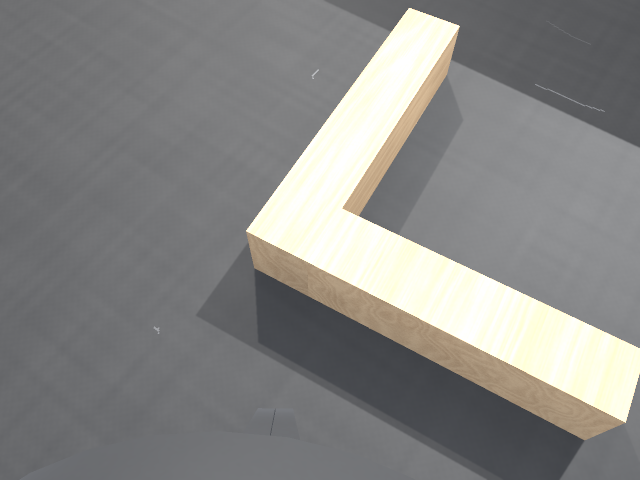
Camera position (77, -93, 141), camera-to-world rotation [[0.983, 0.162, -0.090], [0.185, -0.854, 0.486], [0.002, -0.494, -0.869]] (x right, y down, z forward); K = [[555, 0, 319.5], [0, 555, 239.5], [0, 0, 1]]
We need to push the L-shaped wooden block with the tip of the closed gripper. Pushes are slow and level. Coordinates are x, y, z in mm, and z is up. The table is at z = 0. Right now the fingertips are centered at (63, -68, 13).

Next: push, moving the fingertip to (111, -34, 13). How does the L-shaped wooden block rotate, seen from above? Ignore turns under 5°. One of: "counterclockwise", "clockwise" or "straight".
counterclockwise

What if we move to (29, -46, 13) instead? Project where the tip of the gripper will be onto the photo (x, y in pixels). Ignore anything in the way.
(160, 301)
